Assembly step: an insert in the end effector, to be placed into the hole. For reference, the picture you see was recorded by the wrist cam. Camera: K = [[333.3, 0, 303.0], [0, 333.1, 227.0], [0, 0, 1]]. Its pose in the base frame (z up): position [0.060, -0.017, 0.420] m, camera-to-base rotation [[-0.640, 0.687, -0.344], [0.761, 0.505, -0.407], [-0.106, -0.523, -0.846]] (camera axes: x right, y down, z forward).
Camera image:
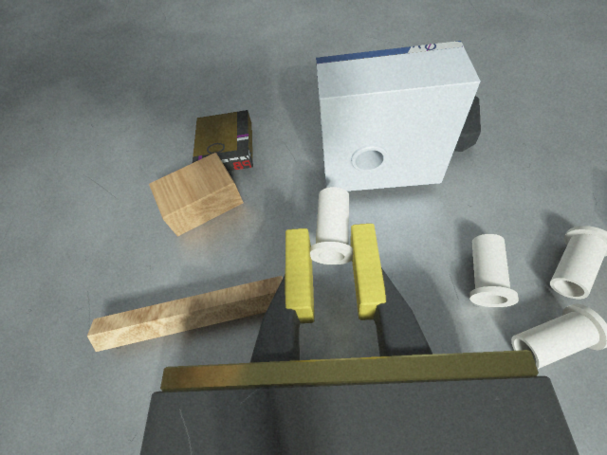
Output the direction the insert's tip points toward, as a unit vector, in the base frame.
[-0.81, -0.58, 0.07]

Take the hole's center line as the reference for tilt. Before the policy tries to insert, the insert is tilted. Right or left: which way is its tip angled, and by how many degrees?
Right, 7 degrees

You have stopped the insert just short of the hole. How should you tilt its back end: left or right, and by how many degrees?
Right, 7°

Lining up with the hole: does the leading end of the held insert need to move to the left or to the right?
right

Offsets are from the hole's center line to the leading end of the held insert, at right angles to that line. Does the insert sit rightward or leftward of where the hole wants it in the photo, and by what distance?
Leftward, 16 mm

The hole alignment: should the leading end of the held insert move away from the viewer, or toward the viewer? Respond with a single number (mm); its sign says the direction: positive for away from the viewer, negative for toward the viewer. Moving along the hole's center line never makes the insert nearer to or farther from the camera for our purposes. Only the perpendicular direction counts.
5

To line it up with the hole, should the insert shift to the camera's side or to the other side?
the other side

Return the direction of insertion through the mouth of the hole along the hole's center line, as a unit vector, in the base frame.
[-0.75, -0.66, 0.00]

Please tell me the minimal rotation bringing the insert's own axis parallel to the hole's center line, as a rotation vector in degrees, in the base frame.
[3, -3, 6]

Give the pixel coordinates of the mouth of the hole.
(369, 160)

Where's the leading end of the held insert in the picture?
(333, 195)

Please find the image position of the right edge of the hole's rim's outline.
(383, 158)

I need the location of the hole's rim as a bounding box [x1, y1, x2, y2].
[355, 150, 383, 169]

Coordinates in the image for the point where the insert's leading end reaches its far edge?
(335, 203)

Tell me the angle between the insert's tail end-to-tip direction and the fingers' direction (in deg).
7°

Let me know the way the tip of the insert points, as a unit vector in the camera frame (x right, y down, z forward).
[0.08, -0.89, 0.46]

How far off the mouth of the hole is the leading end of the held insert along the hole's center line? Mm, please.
20 mm
